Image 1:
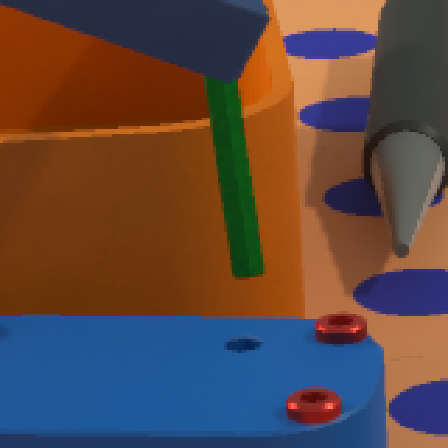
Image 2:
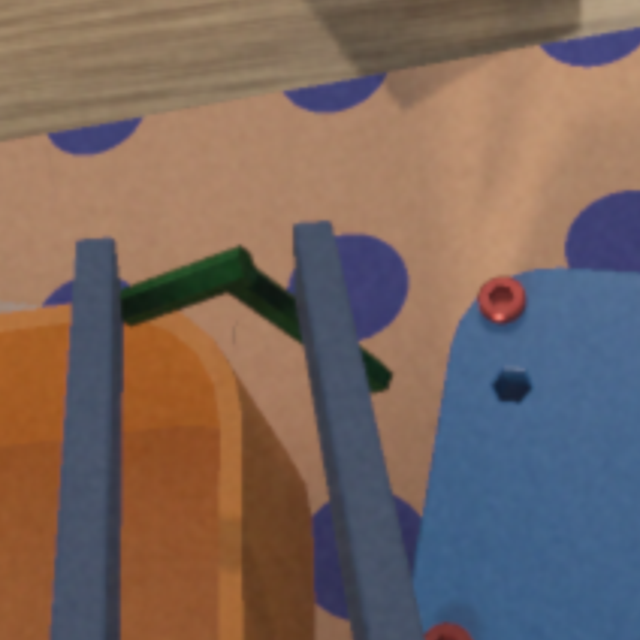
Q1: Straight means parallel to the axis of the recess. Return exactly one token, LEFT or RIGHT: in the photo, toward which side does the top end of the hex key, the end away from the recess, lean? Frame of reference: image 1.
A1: LEFT
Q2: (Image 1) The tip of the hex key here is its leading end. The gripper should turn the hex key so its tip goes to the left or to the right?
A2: So the tip goes to the left.
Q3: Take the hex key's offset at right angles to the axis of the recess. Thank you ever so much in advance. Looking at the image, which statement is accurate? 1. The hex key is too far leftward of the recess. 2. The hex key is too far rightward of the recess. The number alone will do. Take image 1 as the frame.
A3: 2
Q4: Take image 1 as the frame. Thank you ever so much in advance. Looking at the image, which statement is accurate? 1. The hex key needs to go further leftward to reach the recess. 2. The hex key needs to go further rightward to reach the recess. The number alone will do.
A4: 1
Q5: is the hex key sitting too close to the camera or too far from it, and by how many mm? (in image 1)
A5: too far from the camera, 15.3 mm
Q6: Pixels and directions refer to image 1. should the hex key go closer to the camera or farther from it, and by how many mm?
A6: closer to the camera, 15.3 mm
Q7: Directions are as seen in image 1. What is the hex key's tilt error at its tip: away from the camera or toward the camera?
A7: The tip is off by 14° toward the camera.
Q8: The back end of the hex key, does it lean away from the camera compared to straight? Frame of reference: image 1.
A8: Yes
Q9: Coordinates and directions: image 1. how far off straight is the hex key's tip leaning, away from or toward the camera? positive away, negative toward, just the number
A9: -14°
